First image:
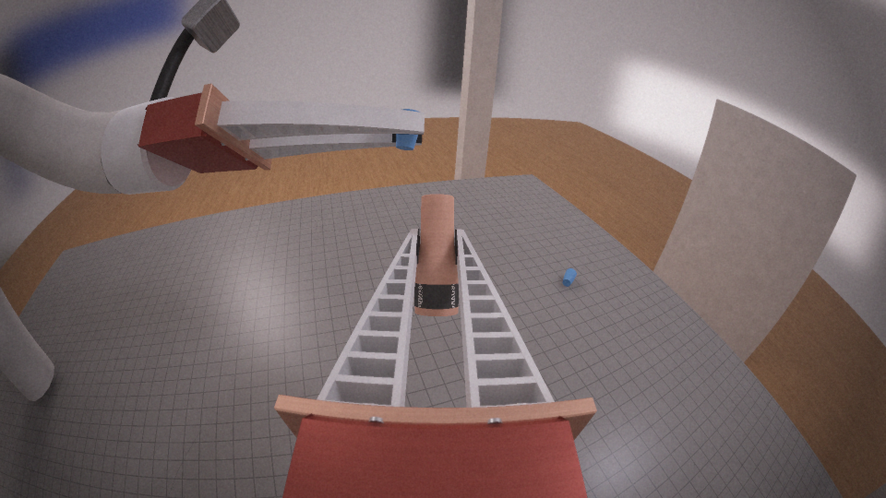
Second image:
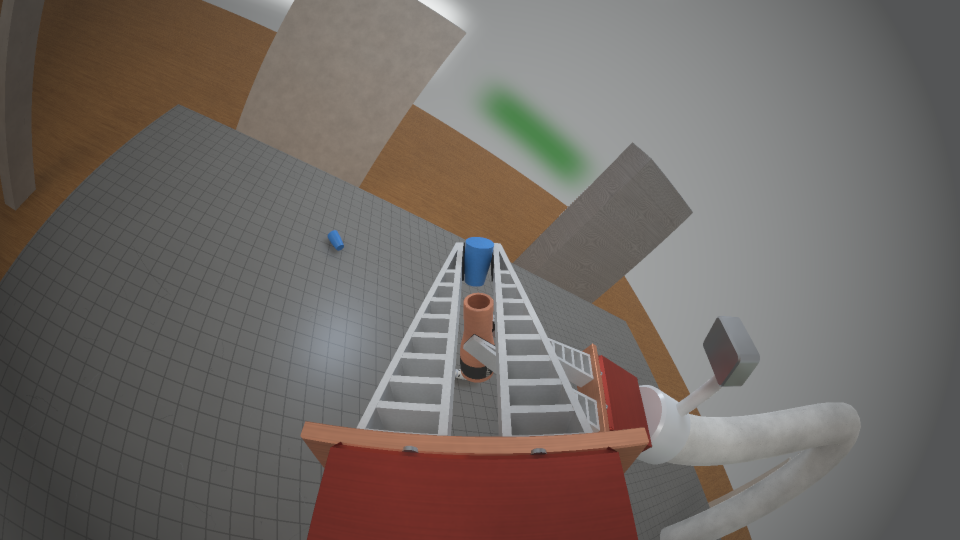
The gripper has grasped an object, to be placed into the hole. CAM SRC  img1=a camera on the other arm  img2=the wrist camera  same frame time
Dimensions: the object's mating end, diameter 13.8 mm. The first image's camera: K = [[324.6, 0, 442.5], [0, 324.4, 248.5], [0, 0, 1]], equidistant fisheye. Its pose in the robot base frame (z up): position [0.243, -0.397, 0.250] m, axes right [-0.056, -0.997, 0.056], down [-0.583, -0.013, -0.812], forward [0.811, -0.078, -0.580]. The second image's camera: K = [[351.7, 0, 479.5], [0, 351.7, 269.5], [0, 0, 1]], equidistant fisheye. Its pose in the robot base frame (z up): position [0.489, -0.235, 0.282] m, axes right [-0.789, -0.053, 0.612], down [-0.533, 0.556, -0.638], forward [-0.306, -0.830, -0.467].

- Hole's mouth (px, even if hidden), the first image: x=437, y=197
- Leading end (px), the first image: x=404, y=148
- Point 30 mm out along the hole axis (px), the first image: x=438, y=147
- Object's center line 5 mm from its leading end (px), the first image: x=406, y=140
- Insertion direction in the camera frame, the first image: [-0.01, 1.00, -0.02]
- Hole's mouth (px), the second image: x=478, y=301
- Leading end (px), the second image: x=474, y=281
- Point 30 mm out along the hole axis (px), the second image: x=479, y=261
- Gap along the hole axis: 30 mm
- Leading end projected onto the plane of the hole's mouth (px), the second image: x=474, y=322
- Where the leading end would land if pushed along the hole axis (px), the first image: x=403, y=196
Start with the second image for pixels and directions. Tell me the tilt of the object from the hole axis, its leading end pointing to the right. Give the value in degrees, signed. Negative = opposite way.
-6
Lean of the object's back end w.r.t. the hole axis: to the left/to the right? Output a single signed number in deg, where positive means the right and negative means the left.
+6
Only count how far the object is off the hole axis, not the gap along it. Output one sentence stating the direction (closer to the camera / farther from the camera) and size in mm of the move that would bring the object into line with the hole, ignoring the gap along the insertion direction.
Move it 20 mm farther from the camera.
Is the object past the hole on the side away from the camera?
No
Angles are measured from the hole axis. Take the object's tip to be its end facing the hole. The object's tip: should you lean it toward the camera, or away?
away
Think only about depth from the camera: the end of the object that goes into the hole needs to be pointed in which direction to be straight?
Away from the camera
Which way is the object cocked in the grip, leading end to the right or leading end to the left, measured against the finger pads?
Left
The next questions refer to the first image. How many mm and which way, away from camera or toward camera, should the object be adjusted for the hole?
1 mm toward the camera.
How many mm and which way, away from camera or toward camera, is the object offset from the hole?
1 mm away from the camera.
